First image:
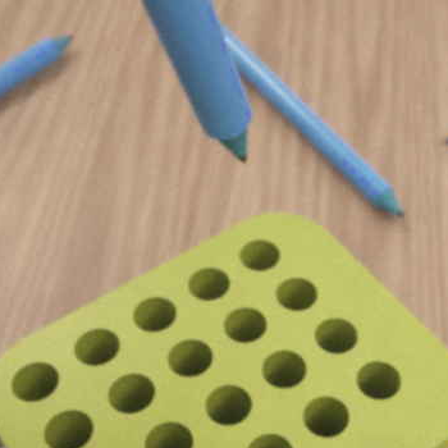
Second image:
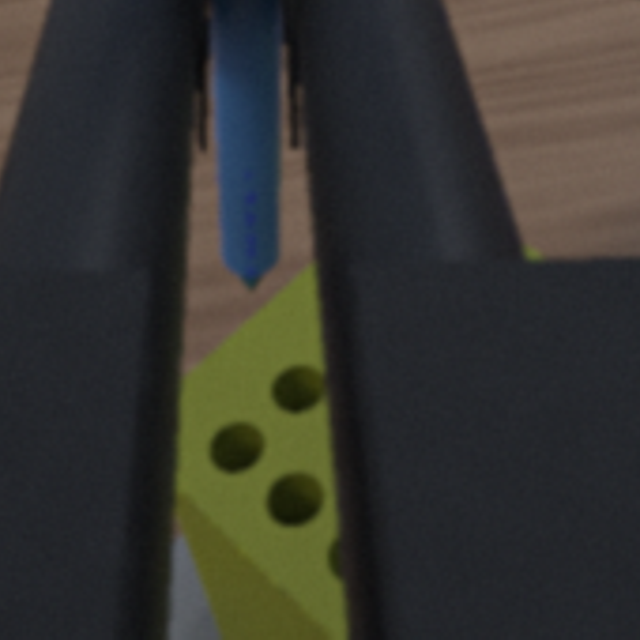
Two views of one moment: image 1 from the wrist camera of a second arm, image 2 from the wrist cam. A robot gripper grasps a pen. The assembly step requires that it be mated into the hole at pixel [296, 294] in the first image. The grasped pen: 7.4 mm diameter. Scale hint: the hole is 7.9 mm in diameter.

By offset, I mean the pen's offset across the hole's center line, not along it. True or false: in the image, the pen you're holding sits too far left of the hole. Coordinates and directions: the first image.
True
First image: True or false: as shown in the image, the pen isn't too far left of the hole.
False
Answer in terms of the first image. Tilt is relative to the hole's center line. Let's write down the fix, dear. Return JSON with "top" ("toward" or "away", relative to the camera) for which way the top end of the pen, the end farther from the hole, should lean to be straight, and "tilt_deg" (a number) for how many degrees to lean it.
{"top": "away", "tilt_deg": 9.2}
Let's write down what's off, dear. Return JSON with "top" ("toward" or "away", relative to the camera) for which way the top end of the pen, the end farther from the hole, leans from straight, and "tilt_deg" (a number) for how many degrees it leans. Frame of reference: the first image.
{"top": "toward", "tilt_deg": 9.2}
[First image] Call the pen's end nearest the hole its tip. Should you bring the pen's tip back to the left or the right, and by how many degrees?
The left, 12.4°
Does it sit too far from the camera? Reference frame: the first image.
Yes.
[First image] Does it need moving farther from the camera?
No.
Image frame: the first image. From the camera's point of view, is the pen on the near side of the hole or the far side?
The far side.
